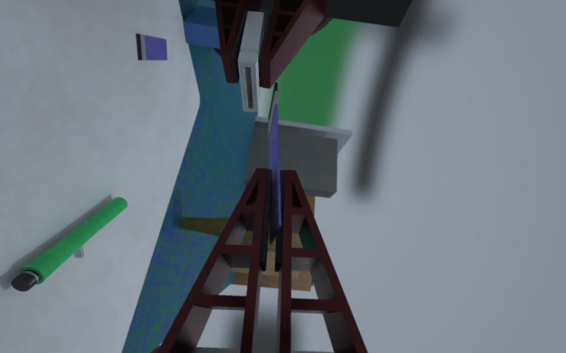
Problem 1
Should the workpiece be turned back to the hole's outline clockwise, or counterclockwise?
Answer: counterclockwise
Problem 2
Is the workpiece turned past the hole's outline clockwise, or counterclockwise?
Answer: clockwise
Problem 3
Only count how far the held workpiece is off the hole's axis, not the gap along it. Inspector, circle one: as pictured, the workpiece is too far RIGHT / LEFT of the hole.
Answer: Right
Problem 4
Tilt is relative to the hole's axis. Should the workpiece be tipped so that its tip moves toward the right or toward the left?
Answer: Its tip should move toward the right.
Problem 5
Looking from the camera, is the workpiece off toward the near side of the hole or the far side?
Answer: Far side
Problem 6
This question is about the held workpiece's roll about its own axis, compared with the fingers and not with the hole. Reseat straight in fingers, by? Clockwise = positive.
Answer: -7.1°
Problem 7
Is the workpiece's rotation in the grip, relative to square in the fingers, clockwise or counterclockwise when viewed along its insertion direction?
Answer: Clockwise
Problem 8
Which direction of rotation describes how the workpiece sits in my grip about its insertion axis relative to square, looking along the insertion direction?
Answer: Clockwise
